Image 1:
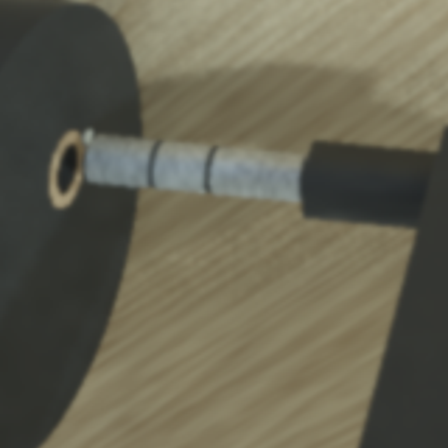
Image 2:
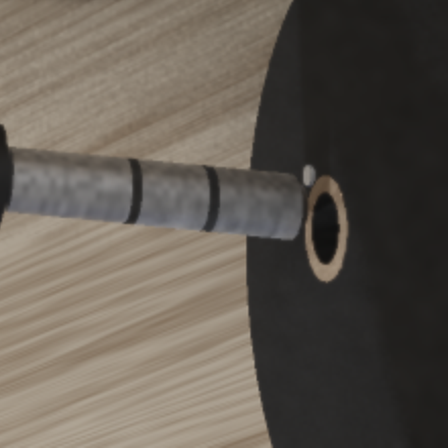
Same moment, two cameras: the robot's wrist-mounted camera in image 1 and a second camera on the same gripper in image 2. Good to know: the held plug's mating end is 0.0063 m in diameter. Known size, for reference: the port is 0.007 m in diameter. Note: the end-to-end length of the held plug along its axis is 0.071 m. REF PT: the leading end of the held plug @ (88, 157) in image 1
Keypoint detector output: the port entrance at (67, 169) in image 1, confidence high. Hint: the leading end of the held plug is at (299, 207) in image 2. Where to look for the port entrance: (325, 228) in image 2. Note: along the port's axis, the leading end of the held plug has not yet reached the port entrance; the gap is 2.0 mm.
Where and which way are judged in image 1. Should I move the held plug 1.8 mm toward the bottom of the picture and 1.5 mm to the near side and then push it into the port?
Yes. It's already straight, so go ahead.
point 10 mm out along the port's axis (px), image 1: (142, 176)
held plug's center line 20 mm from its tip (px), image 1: (236, 171)
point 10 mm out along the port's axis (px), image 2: (223, 218)
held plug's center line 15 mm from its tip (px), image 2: (148, 192)
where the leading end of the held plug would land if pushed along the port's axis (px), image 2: (319, 209)
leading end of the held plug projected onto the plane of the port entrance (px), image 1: (74, 156)
